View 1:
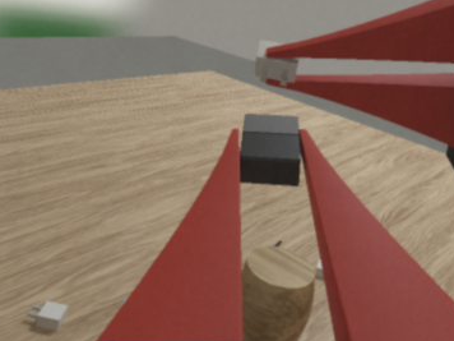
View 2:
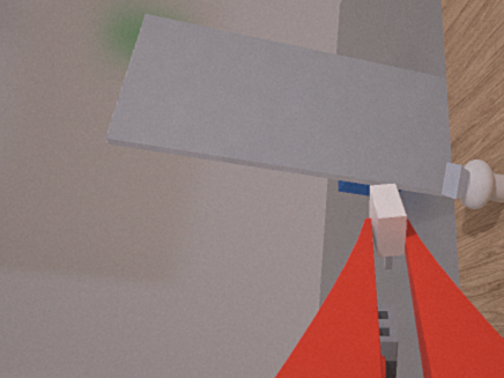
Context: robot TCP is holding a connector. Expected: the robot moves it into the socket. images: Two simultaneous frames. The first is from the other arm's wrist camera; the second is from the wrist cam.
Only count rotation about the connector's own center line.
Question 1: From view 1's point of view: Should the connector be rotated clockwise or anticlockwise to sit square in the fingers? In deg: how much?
7° anticlockwise

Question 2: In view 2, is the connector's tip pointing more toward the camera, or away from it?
away

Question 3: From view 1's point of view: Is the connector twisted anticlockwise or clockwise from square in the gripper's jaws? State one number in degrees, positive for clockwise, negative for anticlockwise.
+7
